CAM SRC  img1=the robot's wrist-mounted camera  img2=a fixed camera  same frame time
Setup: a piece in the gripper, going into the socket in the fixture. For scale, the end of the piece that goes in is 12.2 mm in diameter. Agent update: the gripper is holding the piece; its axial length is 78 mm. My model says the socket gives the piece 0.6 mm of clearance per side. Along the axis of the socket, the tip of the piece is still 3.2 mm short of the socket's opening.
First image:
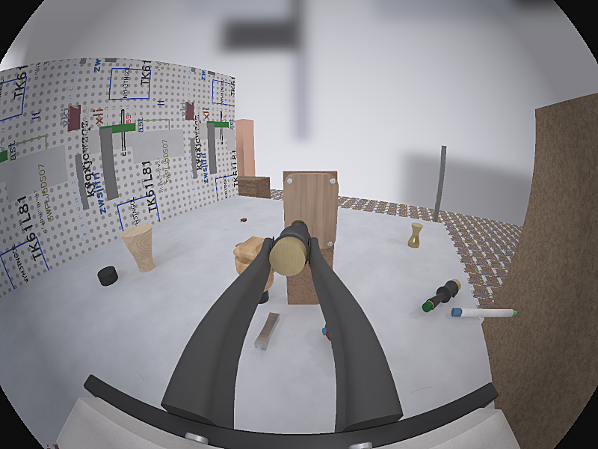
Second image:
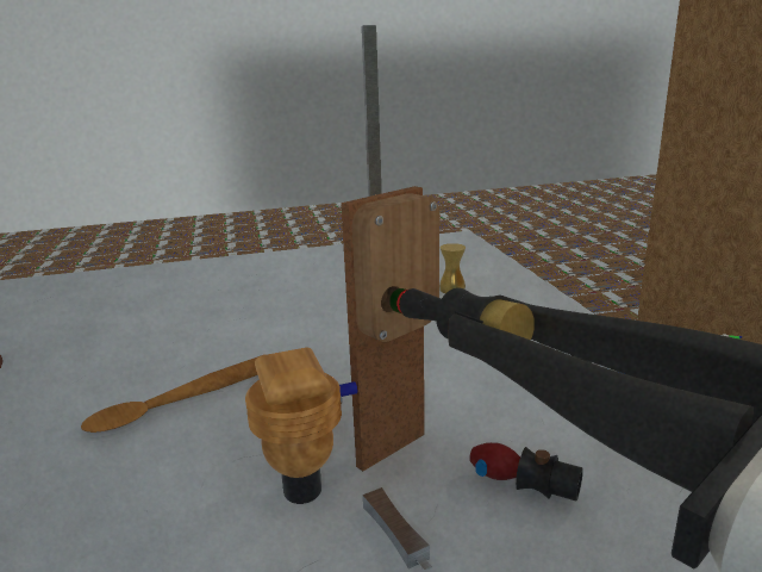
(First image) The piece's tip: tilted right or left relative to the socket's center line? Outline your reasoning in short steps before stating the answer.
Tip at (300, 228)
50 mm back along its center line: (293, 244)
If it were straight, that would be at (301, 255)
The difference has a component of 7.8 px left
At about 1.49 px/mm, that's 7.8 / 1.49 = 5.2 mm
Its rear end leans asin(5.2 / 50) = 6° that way, so its tip points right
=> Right

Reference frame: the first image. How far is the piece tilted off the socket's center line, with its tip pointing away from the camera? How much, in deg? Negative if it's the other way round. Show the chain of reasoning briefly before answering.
If it were straight, the piece would be seen about 22° from end-on
It's seen about 14° from end-on
Its rear end leans 22 - 14 = 8° toward the camera, so its tip points away from the camera
=> +8
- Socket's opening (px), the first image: (298, 227)
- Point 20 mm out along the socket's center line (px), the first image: (298, 236)
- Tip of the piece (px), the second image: (399, 300)
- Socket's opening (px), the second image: (391, 299)
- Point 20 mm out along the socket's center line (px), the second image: (420, 311)
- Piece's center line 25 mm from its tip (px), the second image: (431, 308)
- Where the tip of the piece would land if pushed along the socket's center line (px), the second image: (394, 298)
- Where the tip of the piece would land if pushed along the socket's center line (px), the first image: (300, 227)

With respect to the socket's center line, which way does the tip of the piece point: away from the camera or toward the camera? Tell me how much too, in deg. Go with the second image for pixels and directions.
10° away
